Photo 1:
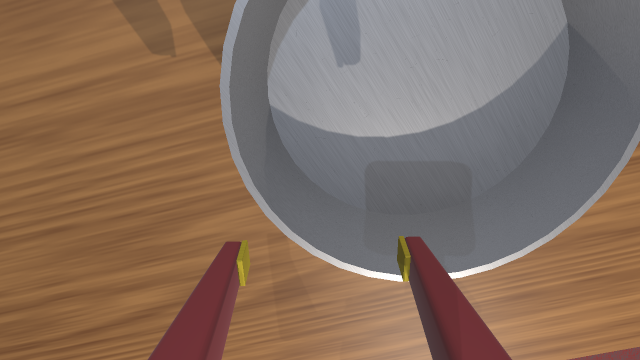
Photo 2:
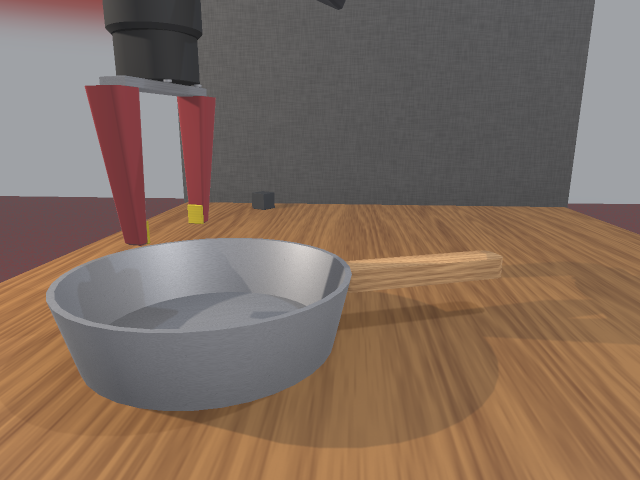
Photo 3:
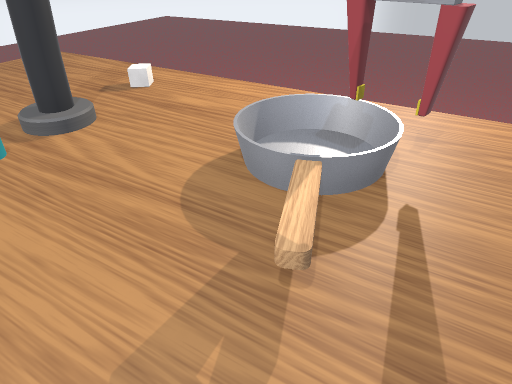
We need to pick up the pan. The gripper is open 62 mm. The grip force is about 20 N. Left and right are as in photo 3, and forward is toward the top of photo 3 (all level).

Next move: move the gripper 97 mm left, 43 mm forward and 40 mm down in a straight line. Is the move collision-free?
No.
